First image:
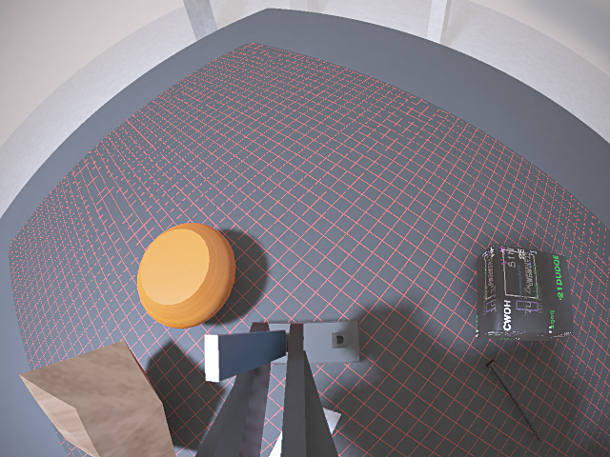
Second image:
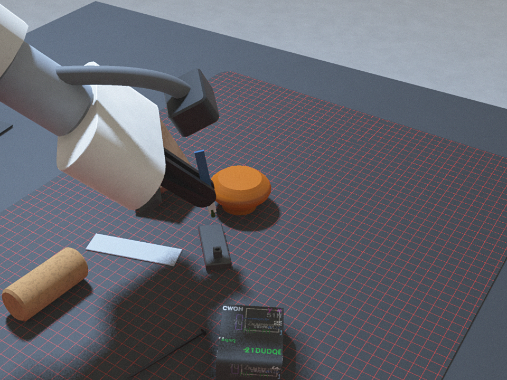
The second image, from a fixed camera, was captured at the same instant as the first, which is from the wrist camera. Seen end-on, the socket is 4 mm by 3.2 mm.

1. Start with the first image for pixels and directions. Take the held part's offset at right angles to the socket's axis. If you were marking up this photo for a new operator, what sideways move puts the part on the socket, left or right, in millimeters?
Right, 15.7 mm

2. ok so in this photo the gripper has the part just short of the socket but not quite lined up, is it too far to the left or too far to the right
too far to the left

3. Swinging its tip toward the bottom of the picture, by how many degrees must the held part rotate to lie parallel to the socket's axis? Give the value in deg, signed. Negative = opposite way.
10

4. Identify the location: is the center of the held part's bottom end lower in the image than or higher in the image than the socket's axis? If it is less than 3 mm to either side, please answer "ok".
ok

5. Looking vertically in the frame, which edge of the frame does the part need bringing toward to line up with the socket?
The top edge

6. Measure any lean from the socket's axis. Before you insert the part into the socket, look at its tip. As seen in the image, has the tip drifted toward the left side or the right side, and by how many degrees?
The right side, 7 degrees

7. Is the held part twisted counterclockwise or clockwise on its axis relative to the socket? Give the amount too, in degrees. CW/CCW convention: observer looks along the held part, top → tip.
Hard to tell from this view: somewhere between 20° clockwise and 10° counterclockwise. I'd look again from closer, or from another side.
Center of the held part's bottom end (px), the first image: (299, 338)
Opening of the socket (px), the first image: (339, 339)
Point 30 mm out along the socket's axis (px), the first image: (341, 331)
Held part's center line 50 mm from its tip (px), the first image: (244, 351)
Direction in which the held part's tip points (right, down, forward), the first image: [0.21, 0.32, 0.93]
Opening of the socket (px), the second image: (217, 249)
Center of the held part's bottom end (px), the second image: (213, 216)
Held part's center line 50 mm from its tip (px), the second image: (202, 165)
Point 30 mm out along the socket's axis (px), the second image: (217, 221)
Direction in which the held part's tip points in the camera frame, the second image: [0.16, 0.85, 0.50]
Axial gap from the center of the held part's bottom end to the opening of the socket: 23.3 mm
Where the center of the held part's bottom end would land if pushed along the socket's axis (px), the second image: (213, 237)
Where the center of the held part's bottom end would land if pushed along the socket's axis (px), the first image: (305, 343)

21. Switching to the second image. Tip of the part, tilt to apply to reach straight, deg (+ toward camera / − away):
-6°

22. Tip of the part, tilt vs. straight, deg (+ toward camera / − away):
6°
